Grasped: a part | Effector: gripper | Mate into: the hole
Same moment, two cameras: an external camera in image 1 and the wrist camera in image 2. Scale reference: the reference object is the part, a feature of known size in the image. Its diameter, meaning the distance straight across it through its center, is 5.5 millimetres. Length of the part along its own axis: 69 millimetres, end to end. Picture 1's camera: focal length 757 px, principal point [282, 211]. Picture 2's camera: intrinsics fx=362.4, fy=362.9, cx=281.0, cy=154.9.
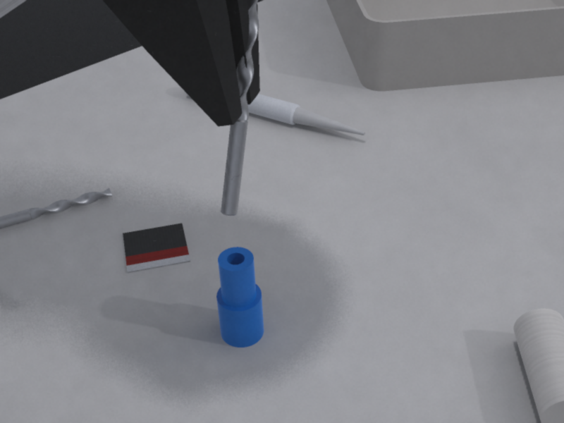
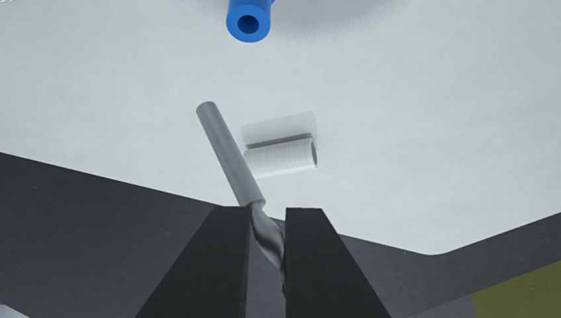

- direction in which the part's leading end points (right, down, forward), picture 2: [-0.44, -0.75, 0.50]
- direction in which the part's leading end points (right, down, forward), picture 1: [-0.13, 0.96, 0.24]
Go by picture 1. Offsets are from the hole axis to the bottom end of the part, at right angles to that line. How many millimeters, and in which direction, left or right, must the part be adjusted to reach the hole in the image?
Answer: 1 mm, right
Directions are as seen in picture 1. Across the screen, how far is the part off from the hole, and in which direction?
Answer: 1 mm to the left
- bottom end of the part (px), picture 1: [228, 214]
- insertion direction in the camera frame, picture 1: [0.03, 0.78, 0.63]
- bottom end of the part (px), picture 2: [205, 107]
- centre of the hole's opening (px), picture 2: [248, 24]
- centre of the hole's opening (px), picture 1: [235, 258]
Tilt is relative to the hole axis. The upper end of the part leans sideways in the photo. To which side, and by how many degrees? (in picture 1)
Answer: Right, 11°
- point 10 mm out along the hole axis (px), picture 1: [233, 237]
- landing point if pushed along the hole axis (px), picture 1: [234, 278]
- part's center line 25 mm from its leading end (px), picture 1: [237, 138]
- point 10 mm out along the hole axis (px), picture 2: [246, 47]
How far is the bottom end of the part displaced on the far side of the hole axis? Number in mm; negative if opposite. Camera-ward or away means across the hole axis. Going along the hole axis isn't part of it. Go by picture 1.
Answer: -10
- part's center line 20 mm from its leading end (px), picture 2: [235, 168]
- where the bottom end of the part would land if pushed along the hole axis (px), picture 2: [217, 34]
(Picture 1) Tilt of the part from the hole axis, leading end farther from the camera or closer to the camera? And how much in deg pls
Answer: 24° closer
